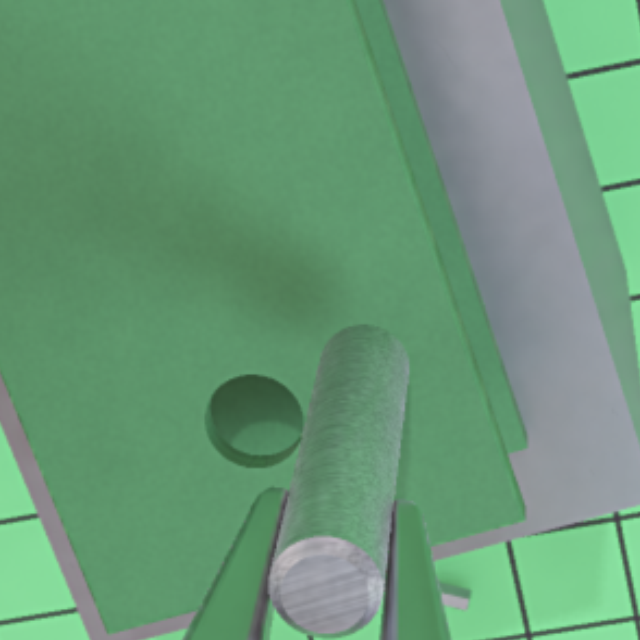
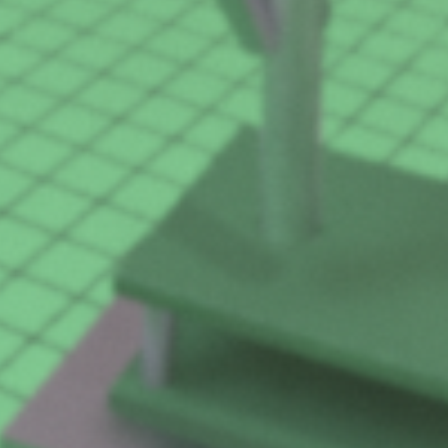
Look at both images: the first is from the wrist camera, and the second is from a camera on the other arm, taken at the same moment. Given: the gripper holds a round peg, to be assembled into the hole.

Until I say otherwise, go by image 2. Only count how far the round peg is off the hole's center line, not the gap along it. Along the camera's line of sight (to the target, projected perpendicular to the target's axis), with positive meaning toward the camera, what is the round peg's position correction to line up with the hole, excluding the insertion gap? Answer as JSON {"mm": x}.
{"mm": -15.2}
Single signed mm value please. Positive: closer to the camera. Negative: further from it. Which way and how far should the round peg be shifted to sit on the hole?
-15.2
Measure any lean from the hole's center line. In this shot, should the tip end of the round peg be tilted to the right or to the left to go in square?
It should be tilted to the left.
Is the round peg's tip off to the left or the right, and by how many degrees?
The right, 3°
